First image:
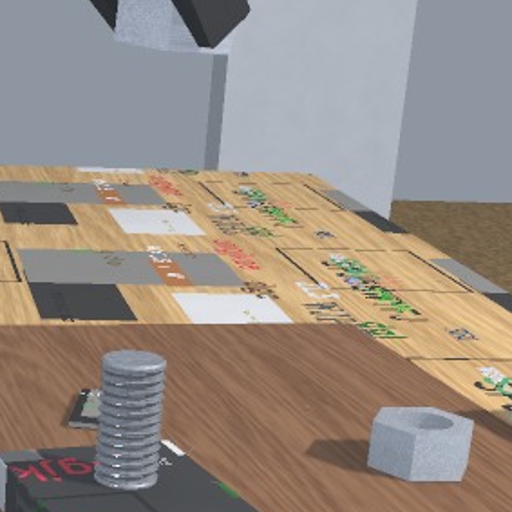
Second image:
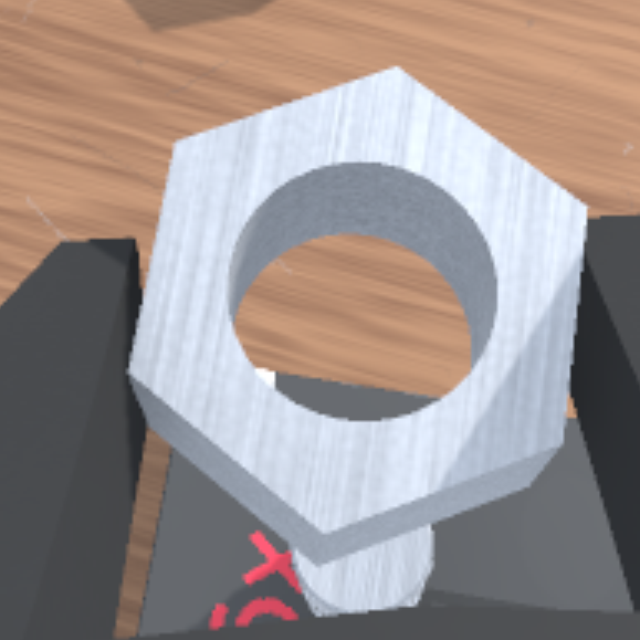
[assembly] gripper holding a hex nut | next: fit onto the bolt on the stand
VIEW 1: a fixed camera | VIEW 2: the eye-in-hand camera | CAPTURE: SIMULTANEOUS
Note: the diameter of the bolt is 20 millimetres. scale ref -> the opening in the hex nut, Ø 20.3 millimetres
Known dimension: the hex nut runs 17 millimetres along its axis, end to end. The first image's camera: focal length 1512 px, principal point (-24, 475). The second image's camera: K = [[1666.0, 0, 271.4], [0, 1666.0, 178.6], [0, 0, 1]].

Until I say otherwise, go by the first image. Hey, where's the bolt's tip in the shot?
(134, 358)
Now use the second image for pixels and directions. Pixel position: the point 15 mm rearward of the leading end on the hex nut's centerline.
(360, 295)
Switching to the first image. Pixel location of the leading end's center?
(174, 46)
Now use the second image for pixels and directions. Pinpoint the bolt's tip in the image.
(361, 543)
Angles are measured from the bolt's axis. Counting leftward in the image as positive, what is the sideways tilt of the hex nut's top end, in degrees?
-3°
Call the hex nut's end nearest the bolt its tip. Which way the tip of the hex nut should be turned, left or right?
It should be turned to the right.
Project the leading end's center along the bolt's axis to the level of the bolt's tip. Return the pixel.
(354, 496)
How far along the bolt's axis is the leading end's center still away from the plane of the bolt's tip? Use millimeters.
90.2 mm
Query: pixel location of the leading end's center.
(351, 347)
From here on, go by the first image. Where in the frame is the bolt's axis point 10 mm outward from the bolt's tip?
(136, 325)
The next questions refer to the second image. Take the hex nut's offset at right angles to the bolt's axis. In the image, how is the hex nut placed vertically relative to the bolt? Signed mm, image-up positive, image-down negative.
+6.3 mm
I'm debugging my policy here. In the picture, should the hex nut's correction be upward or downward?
Downward
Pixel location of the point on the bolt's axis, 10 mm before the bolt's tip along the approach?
(361, 534)
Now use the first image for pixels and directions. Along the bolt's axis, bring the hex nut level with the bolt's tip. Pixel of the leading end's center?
(150, 355)
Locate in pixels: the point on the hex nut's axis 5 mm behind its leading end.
(176, 27)
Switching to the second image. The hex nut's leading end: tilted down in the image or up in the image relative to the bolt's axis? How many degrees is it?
Down, 2°
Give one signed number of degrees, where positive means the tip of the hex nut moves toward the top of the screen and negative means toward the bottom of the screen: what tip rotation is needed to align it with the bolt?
2
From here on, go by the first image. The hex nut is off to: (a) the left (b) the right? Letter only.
b
